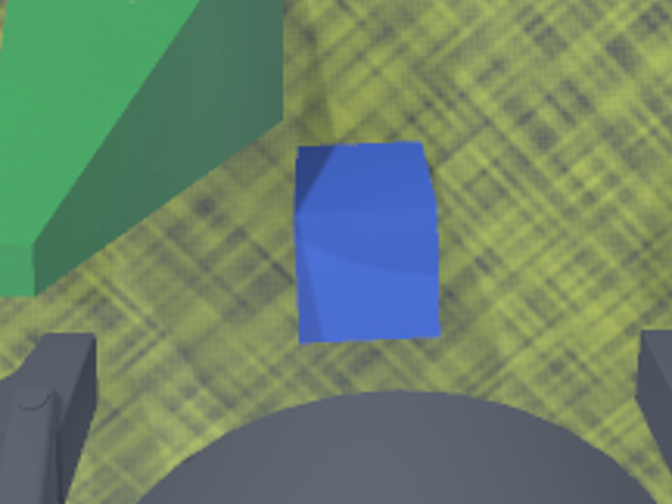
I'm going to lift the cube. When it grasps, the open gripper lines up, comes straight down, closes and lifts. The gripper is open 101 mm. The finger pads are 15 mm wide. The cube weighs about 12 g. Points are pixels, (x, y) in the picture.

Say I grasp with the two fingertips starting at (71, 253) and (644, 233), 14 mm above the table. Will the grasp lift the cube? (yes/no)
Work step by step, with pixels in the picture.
Way in: clear.
The fingers overlap it by 10 mm from their tips.
Width at the pads: 23 mm
Once gripped, the pads press on it head-on.
Weight: about 12 g
Center of mass: (364, 236), 0 mm horizontally from the middle of where it's gripped
The pads can hold that.
Answer: yes
